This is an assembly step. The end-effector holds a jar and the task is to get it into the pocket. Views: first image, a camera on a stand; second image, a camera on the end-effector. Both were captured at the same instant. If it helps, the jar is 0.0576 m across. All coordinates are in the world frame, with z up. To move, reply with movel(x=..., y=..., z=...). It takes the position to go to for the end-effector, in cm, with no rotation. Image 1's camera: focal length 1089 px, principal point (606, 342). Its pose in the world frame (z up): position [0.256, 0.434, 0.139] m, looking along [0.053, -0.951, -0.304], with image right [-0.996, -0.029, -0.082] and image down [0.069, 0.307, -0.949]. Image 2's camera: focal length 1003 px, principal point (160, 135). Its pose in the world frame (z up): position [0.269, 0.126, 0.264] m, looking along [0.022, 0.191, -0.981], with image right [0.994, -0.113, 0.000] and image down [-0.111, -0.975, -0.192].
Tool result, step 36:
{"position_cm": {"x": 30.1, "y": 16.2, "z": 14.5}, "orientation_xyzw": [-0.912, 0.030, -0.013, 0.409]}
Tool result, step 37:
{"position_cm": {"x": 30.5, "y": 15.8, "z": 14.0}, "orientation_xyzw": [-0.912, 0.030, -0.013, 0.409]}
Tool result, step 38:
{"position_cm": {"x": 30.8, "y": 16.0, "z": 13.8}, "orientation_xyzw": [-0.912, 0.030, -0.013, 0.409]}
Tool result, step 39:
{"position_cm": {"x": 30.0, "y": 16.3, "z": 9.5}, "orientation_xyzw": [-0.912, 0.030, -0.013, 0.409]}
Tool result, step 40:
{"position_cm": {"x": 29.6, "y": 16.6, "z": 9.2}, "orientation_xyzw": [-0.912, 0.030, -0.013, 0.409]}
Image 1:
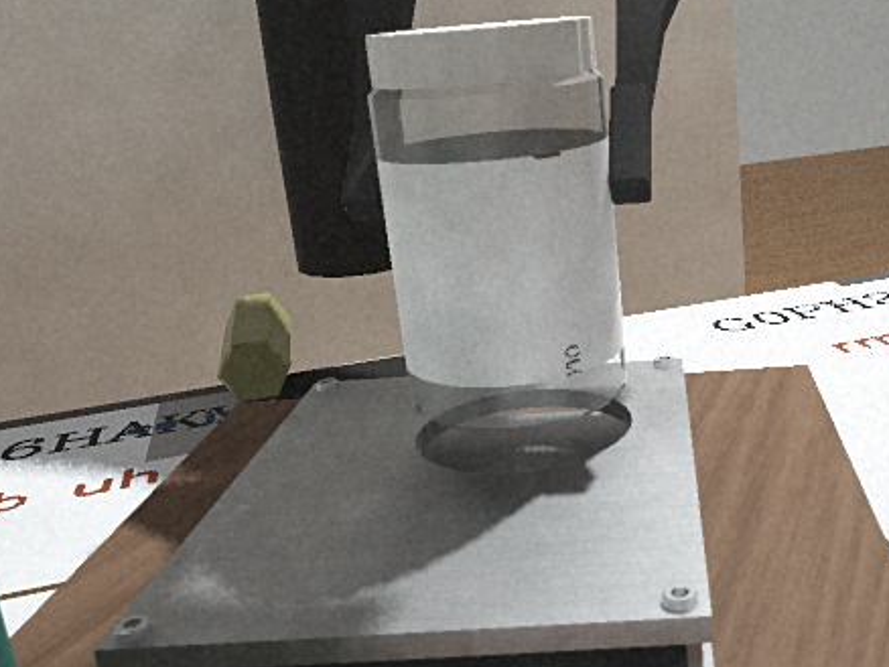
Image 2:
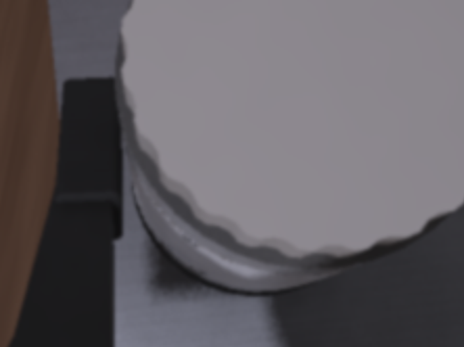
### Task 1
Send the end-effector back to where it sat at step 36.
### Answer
movel(x=30.1, y=16.2, z=14.5)
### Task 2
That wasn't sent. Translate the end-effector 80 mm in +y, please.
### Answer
movel(x=29.6, y=24.6, z=9.2)
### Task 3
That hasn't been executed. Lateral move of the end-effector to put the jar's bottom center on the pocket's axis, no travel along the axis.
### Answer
movel(x=29.6, y=16.6, z=9.2)
